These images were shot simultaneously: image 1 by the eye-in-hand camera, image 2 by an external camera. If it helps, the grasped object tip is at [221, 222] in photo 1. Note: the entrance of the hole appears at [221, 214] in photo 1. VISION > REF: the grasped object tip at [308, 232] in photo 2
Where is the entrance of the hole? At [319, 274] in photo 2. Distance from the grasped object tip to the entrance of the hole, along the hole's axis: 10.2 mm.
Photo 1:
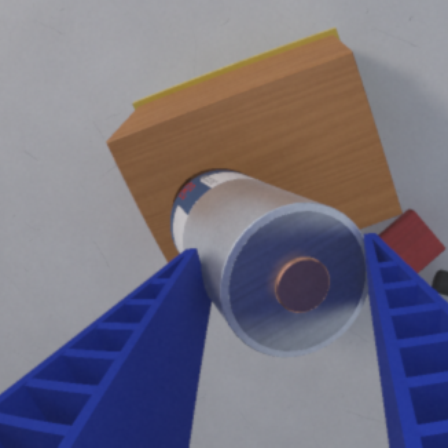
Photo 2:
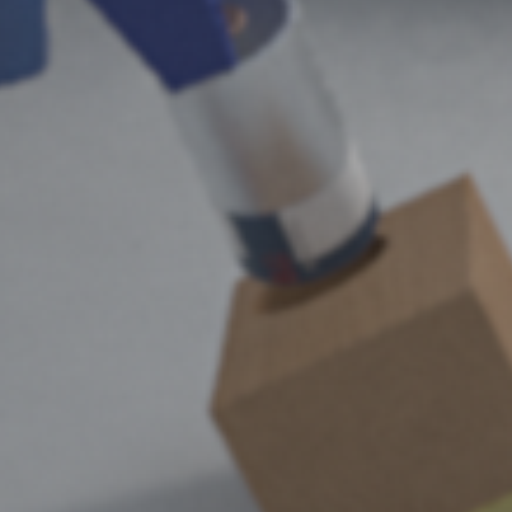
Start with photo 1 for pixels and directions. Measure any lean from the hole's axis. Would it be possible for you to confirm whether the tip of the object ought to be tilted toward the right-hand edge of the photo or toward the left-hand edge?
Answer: It ought to be tilted toward the right-hand edge.
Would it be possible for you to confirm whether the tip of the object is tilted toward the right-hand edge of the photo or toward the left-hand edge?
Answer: It is tilted toward the left-hand edge.
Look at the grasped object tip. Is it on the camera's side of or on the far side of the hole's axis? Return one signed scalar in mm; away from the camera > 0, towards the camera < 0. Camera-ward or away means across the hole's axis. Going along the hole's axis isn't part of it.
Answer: -2.8
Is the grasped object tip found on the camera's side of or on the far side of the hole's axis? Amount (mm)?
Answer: Camera's side, 2.8 mm
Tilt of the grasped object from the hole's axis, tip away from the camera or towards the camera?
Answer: Away
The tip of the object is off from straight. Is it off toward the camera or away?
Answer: away
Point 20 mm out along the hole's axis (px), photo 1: [217, 246]
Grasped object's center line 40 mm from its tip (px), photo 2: [250, 100]
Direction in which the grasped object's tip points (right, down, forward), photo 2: [0.19, 0.77, 0.60]
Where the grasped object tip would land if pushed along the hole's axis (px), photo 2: [328, 272]
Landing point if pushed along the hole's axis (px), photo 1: [224, 207]
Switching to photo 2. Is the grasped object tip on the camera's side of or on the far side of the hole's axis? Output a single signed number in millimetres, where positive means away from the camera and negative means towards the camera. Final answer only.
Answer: -2.1
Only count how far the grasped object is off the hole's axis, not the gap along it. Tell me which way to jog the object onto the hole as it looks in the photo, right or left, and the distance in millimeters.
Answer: Left, 1.9 millimeters
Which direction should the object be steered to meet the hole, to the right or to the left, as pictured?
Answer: It should be steered to the left.
